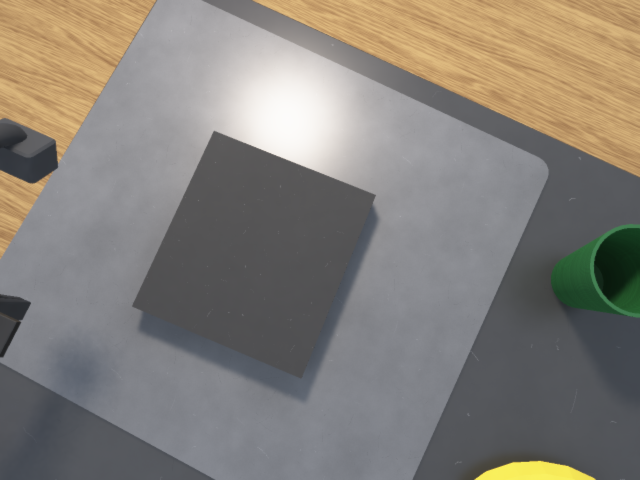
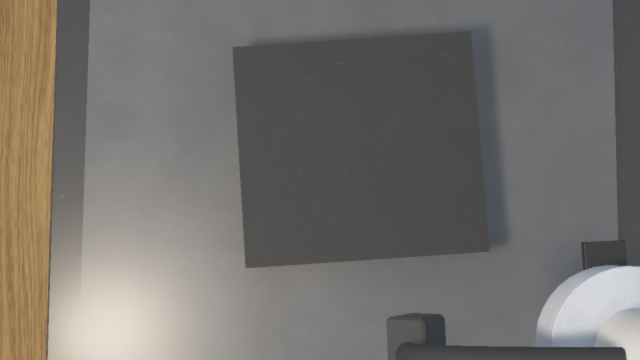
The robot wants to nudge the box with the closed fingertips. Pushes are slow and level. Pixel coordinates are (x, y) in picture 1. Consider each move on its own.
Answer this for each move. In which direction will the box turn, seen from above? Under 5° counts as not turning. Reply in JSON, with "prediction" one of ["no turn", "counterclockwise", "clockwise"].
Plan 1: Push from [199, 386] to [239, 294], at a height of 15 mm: {"prediction": "no turn"}
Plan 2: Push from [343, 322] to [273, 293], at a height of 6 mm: {"prediction": "clockwise"}
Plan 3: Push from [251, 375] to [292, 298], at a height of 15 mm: {"prediction": "counterclockwise"}
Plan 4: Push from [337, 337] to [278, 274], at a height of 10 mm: {"prediction": "no turn"}
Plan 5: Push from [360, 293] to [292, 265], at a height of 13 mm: {"prediction": "no turn"}
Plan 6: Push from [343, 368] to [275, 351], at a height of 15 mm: {"prediction": "clockwise"}
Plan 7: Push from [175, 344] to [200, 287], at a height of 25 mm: {"prediction": "clockwise"}
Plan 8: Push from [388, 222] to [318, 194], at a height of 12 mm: {"prediction": "counterclockwise"}
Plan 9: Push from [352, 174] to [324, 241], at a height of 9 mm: {"prediction": "clockwise"}
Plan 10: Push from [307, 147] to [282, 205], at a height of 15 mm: {"prediction": "no turn"}
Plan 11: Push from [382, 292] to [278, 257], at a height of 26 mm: {"prediction": "no turn"}
